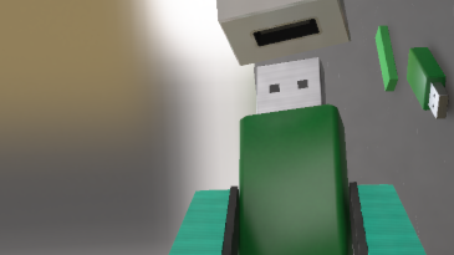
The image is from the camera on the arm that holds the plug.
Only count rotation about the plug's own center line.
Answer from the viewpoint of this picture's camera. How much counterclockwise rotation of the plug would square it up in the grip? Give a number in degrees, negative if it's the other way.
-11
